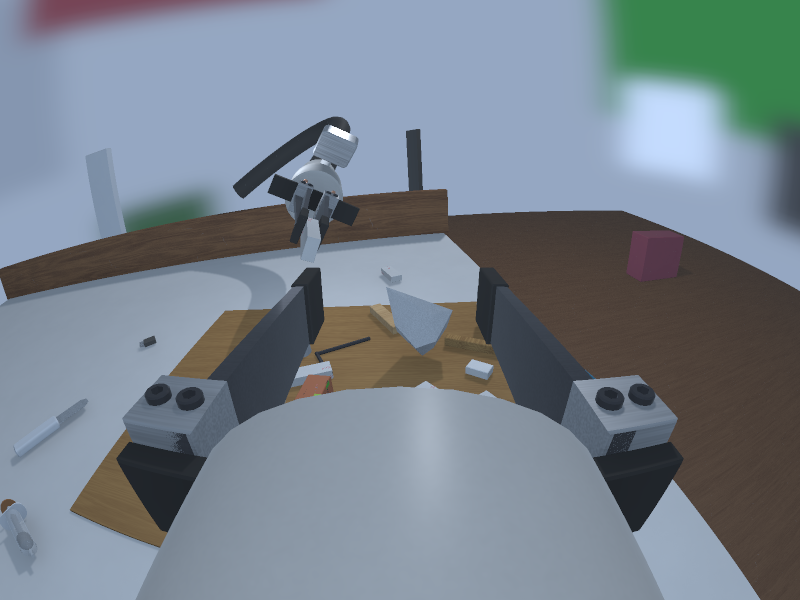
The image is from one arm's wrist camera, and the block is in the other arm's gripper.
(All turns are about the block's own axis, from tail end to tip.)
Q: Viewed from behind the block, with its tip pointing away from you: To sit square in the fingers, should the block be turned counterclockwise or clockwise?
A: Counterclockwise
